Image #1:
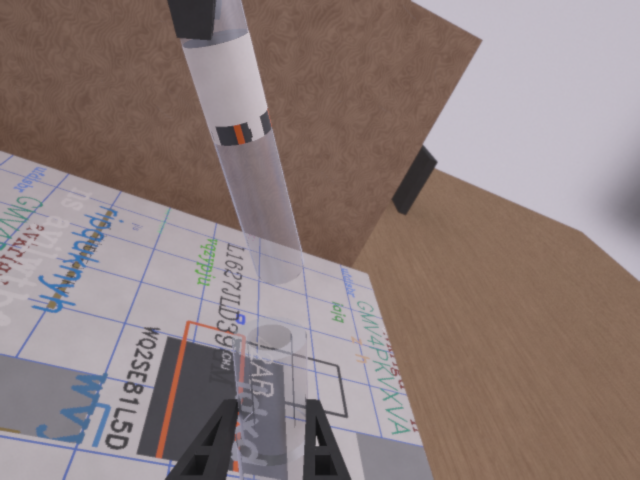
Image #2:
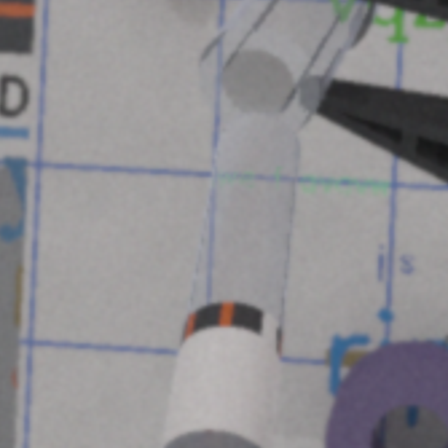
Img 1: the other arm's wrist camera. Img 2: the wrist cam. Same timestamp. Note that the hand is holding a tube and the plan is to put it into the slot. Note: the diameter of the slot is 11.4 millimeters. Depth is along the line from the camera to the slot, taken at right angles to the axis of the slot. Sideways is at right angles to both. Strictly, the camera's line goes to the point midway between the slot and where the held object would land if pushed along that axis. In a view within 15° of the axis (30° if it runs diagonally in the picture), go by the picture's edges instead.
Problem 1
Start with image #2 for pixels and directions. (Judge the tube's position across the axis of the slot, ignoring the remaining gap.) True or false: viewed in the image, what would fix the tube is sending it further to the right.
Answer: False
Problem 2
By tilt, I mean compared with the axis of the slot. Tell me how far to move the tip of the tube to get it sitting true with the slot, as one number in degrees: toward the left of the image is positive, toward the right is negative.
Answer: -15°
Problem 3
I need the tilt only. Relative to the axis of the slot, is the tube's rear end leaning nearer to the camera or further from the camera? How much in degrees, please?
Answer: further, 4°
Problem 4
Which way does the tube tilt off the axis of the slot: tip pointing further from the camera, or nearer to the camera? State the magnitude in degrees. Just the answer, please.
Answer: nearer, 4°
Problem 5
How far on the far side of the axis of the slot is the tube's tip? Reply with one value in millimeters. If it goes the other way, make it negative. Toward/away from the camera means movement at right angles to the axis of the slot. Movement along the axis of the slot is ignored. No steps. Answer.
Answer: -6.6
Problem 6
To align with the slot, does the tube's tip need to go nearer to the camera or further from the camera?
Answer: further
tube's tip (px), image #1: (281, 269)
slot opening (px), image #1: (269, 336)
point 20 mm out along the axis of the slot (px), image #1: (265, 265)
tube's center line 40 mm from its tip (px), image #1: (230, 89)
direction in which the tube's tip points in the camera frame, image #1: [0.17, 0.80, 0.57]
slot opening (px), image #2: (258, 83)
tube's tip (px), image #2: (259, 141)
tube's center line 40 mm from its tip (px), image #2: (224, 394)
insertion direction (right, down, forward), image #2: [0.23, -0.40, 0.89]
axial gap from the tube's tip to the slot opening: 22.2 mm
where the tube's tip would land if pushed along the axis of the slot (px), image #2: (304, 67)
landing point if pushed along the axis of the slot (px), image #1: (284, 353)
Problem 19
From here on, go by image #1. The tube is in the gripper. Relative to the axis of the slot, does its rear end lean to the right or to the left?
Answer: left
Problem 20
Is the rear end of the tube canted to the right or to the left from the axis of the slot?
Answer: left
